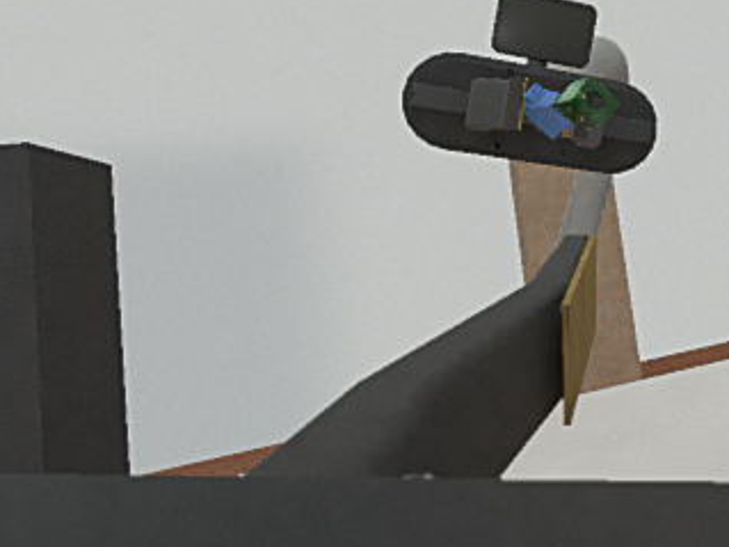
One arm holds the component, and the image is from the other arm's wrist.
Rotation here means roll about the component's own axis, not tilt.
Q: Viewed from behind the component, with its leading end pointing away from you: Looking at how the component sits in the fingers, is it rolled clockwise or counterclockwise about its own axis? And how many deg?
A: 30 degrees counterclockwise
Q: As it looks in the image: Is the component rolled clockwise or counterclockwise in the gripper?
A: clockwise
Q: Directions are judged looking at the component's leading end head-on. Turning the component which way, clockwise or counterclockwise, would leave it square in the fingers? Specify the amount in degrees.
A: 30 degrees counterclockwise
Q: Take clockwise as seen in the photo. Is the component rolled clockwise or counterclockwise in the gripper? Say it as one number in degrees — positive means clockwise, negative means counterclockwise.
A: +30
